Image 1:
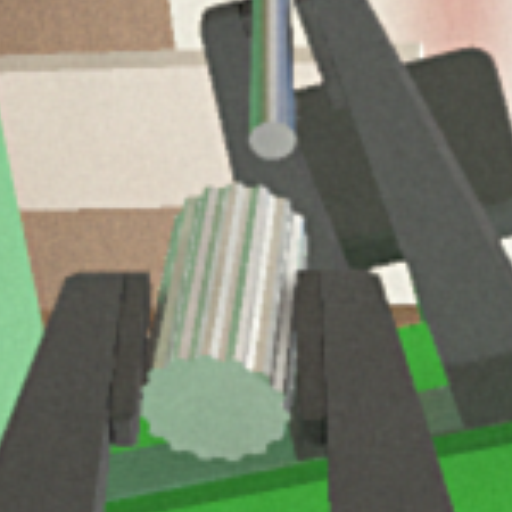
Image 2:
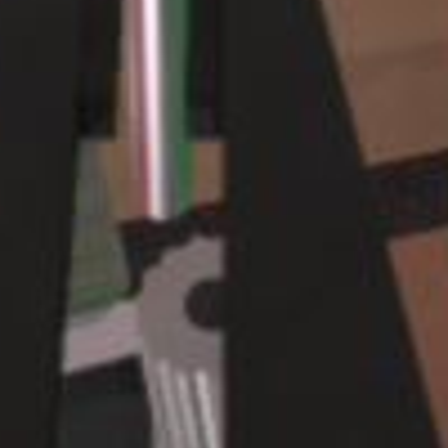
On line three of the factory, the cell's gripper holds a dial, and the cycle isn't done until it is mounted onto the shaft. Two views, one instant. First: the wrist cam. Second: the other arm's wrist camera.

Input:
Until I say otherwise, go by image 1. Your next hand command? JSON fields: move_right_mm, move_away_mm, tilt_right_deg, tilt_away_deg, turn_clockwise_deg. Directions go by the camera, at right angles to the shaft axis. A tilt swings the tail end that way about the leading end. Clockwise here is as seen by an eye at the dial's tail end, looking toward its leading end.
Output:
{"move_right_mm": 3.3, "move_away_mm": -3.5, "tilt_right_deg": 5, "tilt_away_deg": -3, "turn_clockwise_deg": 0}
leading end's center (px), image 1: (240, 234)
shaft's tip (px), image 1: (272, 140)
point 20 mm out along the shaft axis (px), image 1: (272, 262)
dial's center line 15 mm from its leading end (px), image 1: (223, 342)
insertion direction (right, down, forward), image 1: [0.02, -0.48, 0.88]
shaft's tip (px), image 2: (163, 193)
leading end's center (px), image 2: (214, 303)
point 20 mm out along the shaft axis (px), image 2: (167, 338)
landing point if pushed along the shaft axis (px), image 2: (213, 217)
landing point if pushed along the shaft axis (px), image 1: (242, 165)

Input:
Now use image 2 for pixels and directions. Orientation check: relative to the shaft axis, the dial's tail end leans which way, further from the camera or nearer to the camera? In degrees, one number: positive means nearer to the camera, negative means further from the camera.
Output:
1

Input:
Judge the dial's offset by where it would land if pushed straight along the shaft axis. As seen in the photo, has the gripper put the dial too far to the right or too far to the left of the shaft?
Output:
It has put it too far to the right.
